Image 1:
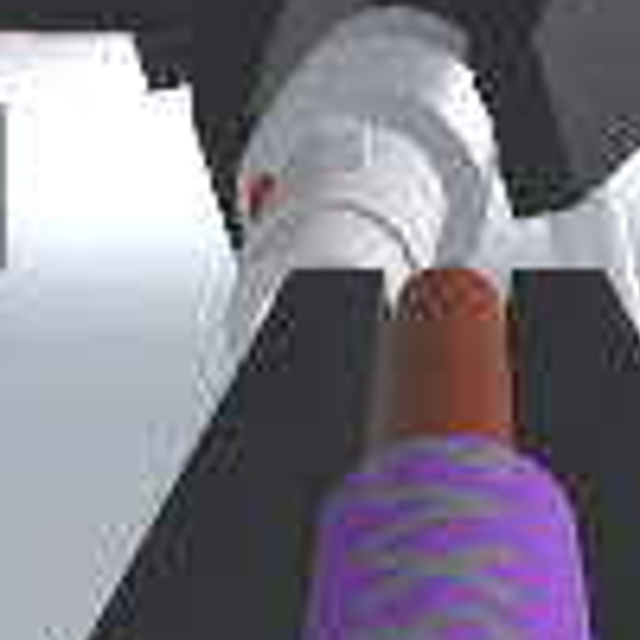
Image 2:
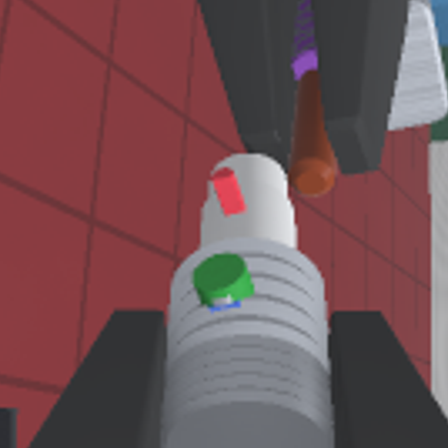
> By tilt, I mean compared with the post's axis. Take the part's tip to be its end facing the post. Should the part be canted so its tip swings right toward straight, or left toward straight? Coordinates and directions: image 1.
Right
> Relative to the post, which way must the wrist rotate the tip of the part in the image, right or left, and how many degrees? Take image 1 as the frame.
Right, 5.1 degrees
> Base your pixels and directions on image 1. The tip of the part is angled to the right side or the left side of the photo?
It is angled to the left side.
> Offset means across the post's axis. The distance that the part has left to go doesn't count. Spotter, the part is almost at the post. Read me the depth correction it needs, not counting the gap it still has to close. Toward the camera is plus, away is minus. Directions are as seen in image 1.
+3.3 mm
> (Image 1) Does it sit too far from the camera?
Yes.
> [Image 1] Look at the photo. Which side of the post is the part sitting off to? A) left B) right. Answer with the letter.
A
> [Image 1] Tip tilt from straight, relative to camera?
1.7° away from the camera.
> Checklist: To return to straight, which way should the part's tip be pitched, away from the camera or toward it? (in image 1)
The tip should be pitched 1.7° toward the camera.
